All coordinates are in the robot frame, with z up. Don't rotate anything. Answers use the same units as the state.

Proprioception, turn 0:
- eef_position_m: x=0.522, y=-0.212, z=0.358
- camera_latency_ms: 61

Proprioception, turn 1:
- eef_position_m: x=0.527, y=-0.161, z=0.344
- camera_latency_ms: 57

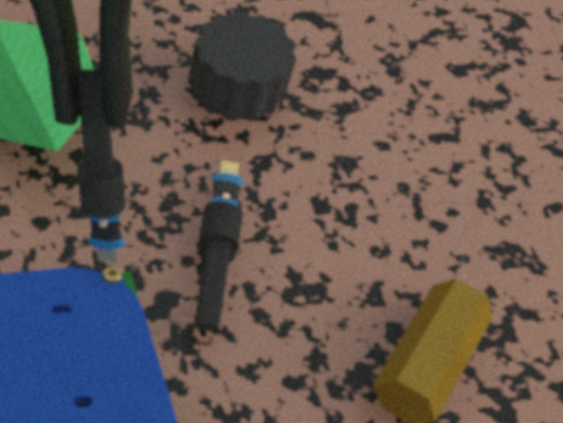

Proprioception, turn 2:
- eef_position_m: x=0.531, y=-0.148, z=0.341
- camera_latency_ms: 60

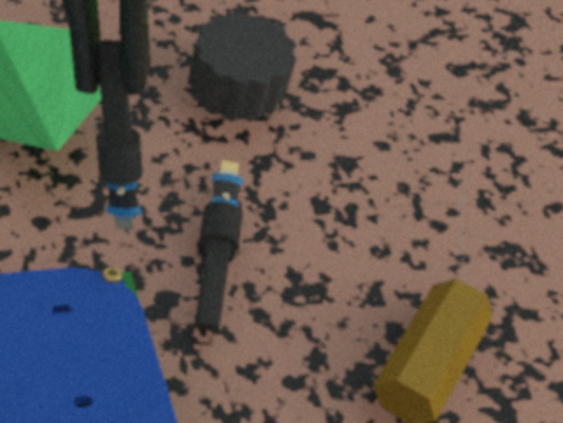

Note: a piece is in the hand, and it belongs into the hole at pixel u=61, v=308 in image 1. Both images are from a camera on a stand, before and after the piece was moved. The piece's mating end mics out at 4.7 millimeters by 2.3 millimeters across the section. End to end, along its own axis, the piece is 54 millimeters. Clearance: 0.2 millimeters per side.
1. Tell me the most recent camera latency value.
60 ms
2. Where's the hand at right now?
x=0.531, y=-0.148, z=0.341
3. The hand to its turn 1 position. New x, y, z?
x=0.527, y=-0.161, z=0.344
